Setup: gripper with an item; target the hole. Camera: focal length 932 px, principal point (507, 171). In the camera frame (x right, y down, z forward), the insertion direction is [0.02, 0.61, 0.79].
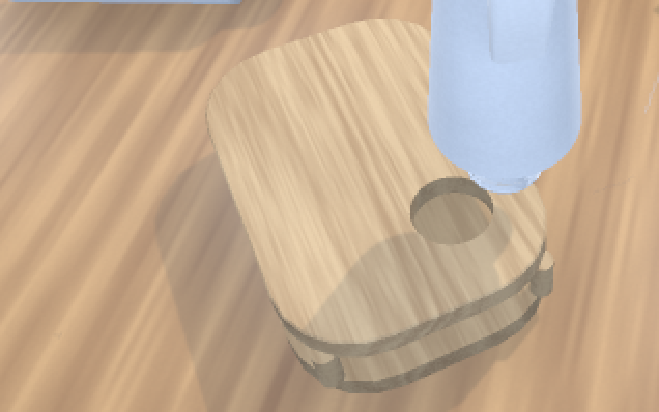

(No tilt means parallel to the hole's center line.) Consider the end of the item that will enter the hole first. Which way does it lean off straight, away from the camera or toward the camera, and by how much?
Away from the camera, 7°
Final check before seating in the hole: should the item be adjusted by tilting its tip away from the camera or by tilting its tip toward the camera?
It should be adjusted by tilting its tip 7° toward the camera.
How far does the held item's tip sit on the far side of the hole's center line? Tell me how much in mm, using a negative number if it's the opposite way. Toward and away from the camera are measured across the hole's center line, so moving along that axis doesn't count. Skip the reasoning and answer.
2.9
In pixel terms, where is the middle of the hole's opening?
(451, 209)
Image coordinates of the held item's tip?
(504, 160)
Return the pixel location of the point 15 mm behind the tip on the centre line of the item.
(504, 117)
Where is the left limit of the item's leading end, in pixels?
(467, 163)
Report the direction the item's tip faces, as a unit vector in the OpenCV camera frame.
[0.00, 0.52, 0.85]
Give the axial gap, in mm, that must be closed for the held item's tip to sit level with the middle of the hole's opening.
11.1 mm
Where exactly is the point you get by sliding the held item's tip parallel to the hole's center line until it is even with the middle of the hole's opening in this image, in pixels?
(505, 194)
